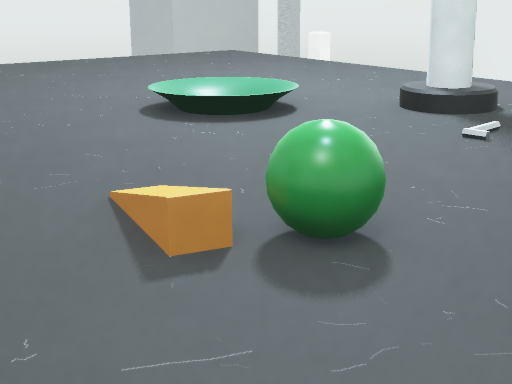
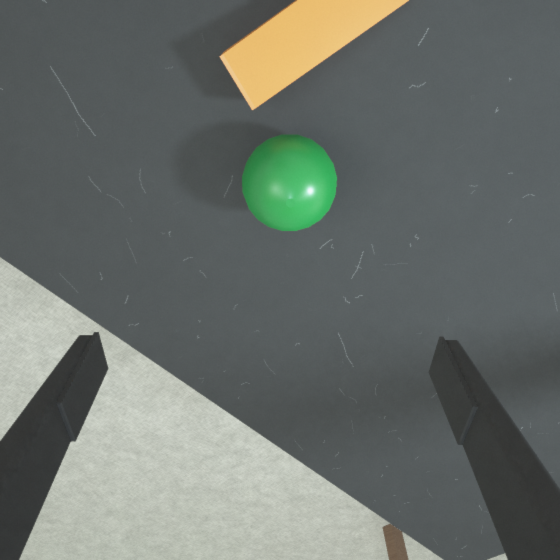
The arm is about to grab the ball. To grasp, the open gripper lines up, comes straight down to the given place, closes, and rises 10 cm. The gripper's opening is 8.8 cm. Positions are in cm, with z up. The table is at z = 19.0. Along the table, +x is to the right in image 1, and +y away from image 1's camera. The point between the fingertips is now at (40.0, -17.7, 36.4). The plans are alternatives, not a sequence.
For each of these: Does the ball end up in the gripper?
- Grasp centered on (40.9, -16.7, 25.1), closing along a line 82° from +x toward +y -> No.
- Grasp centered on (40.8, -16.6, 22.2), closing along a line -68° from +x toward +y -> Yes.
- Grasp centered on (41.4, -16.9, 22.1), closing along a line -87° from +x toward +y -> Yes.
